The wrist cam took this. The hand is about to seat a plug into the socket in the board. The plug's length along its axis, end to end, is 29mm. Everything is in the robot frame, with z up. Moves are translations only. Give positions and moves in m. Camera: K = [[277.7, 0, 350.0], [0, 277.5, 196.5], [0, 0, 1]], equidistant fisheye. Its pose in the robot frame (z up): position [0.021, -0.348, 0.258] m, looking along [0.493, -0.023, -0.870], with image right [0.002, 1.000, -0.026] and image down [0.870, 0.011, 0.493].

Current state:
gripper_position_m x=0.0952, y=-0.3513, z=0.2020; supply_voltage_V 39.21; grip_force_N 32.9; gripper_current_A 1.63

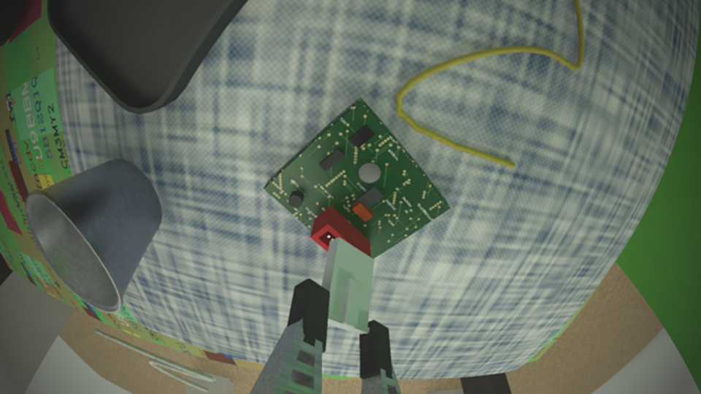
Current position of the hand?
x=0.0952, y=-0.3513, z=0.2020
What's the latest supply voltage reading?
39.21 V
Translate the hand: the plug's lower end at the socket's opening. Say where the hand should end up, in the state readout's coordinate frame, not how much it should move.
x=0.0975, y=-0.3557, z=0.1995
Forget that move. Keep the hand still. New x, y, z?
x=0.0952, y=-0.3513, z=0.2020
